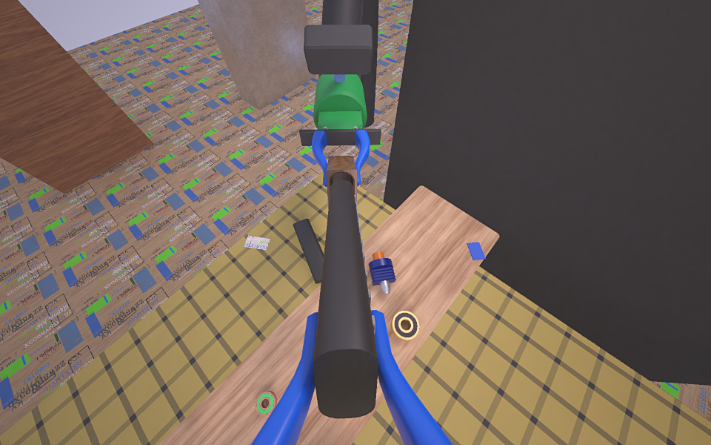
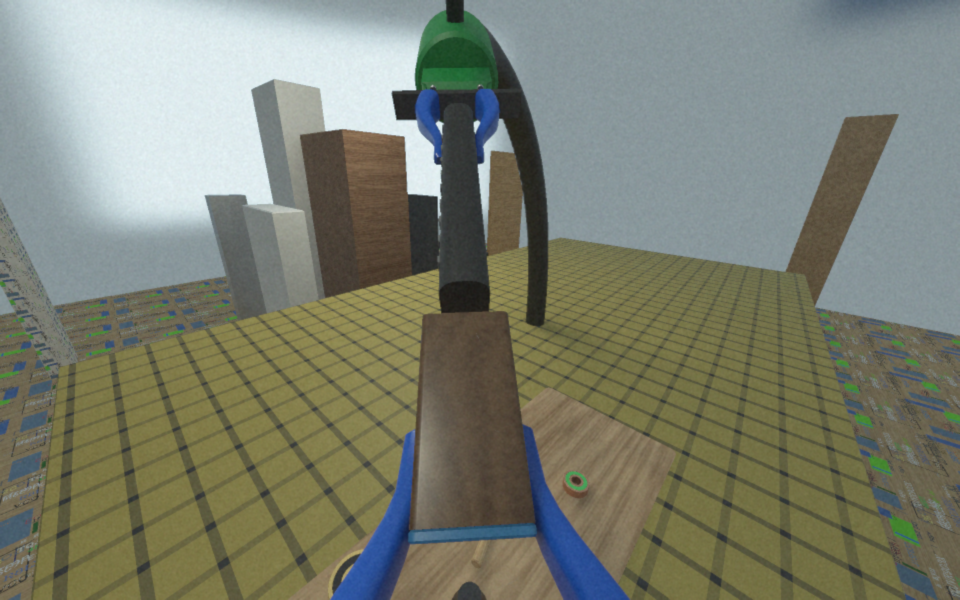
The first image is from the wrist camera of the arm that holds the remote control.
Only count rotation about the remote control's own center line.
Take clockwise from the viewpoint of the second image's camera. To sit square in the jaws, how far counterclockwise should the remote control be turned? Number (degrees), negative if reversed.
0
